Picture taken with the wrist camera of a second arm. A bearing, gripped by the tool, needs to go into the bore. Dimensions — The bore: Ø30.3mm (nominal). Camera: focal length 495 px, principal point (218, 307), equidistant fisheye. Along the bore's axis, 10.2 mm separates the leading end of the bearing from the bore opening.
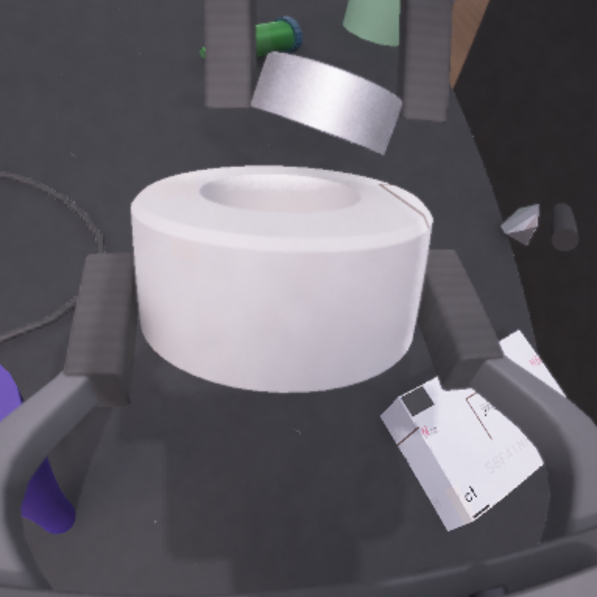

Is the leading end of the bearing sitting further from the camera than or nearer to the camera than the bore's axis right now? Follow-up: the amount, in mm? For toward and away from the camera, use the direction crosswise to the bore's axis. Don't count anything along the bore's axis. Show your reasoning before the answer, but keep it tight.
Leading end at (317, 129), bore at (280, 190)
Gap along the axis ≈ 10.2 mm
Pushed straight in, it lands at (315, 175)
Its miss has a component of 16.5 px further from the camera
Scale that way ≈ 1.05 px/mm
Offset = 16.5 / 1.05 = 15.7 mm
Answer: further, 15.7 mm
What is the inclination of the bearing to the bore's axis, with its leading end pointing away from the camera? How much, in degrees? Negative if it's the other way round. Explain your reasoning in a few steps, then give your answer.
If it were straight, the bearing would be seen about 84° from end-on
It's seen about 91° from end-on
Its rear end leans 91 - 84 = 7° further from the camera, so its leading end points nearer to the camera
Answer: -7
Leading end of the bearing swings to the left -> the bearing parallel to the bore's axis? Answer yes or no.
no
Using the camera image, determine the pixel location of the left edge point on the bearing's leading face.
(250, 106)
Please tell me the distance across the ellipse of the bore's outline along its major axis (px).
162 px
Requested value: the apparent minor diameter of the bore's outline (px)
38 px
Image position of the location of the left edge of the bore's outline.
(200, 187)
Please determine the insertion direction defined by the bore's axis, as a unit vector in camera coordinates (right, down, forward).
[0.01, 0.89, 0.45]
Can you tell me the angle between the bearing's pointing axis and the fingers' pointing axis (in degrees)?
18°
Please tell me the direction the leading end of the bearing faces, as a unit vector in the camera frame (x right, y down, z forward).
[-0.30, 0.87, 0.38]
